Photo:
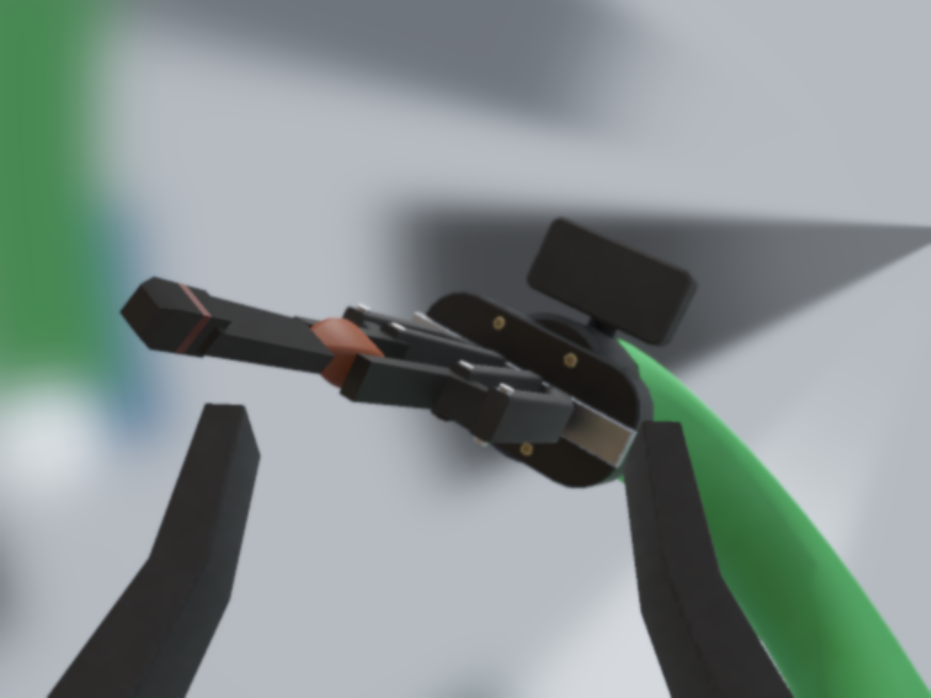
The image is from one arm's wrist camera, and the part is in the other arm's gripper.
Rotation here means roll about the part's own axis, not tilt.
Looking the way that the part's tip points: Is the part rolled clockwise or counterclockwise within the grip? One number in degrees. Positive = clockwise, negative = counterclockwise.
-15
